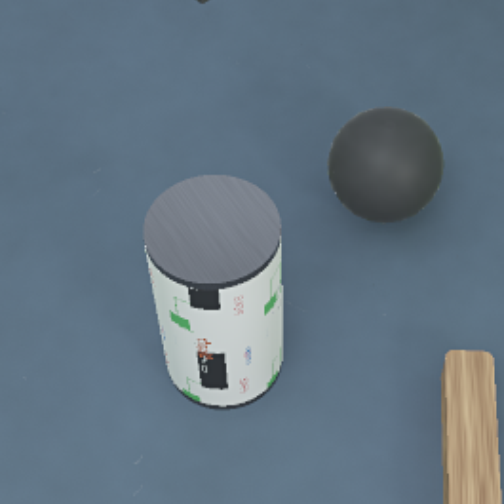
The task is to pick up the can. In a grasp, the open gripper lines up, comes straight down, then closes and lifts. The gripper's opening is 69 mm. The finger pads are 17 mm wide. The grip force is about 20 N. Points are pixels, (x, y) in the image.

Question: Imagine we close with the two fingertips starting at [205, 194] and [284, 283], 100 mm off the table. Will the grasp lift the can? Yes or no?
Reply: Yes
